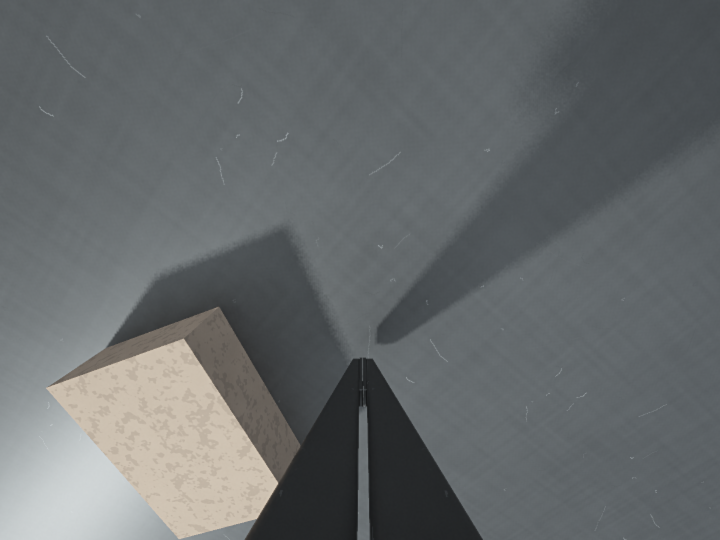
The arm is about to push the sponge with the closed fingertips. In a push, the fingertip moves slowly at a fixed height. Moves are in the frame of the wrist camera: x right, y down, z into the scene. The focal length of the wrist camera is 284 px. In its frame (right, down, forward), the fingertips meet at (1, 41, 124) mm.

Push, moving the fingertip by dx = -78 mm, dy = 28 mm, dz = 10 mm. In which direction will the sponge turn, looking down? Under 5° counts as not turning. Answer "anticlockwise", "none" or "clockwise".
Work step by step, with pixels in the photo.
The push goes from (362, 364) to (198, 418).
In the photo, it goes mostly left.
The center of mass is at (198, 427). Projected to the push's height, it's at (205, 416).
The push's line passes through the center of mass.
Pushing left, through the center of mass, slides it with almost no turn.
Answer: none
